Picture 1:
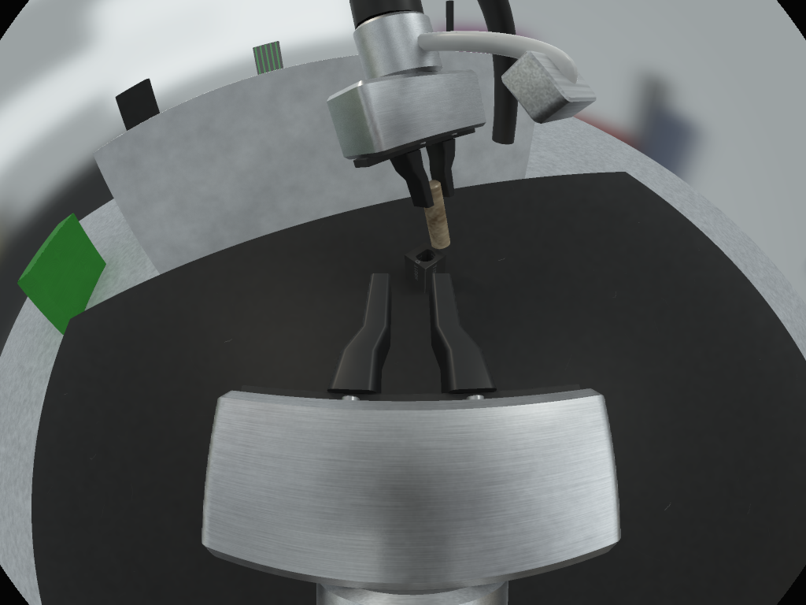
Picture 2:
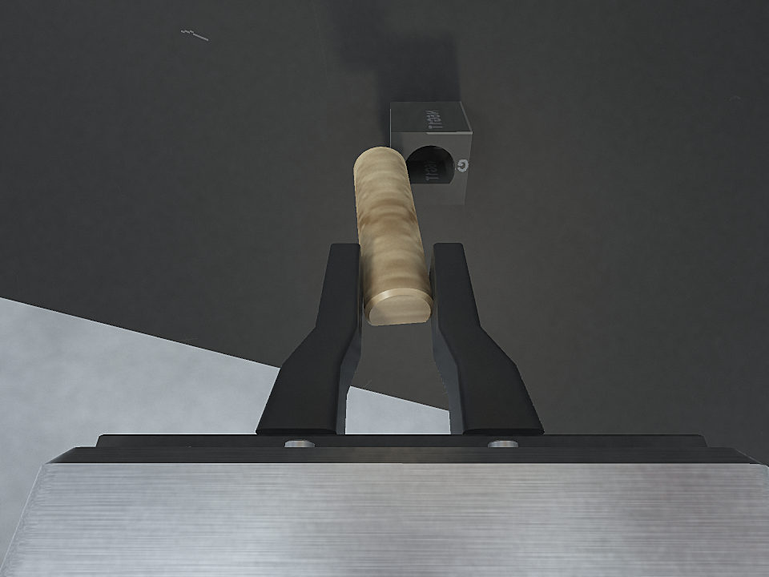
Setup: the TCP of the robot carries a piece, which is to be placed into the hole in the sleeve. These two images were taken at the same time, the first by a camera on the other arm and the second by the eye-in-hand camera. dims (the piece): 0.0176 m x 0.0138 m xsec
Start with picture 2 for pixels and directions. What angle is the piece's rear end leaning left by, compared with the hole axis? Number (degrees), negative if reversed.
-4
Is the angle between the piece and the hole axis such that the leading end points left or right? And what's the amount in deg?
4° left
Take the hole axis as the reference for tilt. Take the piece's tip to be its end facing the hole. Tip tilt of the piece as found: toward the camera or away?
As found, the tip is tilted 10° toward the camera.
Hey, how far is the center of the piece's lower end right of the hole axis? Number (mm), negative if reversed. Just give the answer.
-17
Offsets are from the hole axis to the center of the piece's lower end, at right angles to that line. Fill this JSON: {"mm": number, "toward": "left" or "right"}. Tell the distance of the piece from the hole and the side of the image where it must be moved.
{"mm": 17, "toward": "right"}
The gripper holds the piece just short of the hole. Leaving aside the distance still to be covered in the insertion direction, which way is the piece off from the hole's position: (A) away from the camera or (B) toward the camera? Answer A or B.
B
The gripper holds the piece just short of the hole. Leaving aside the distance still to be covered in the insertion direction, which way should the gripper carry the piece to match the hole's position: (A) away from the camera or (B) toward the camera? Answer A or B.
A
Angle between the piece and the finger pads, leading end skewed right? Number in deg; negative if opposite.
-5
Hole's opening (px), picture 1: [425, 255]
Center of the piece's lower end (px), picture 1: [441, 244]
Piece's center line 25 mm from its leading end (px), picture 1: [436, 221]
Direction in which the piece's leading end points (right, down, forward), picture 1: [0.22, 0.68, 0.70]
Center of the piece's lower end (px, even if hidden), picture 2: [379, 168]
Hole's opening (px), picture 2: [429, 170]
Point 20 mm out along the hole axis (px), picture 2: [433, 198]
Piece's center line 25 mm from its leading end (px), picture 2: [386, 217]
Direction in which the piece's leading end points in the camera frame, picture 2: [-0.09, -0.75, 0.65]
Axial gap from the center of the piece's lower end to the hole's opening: 5 mm
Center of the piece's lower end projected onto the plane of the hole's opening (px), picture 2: [379, 161]
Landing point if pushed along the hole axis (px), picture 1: [440, 248]
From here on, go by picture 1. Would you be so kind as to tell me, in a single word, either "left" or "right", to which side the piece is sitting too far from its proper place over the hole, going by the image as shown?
right
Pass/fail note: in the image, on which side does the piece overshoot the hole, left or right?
Right
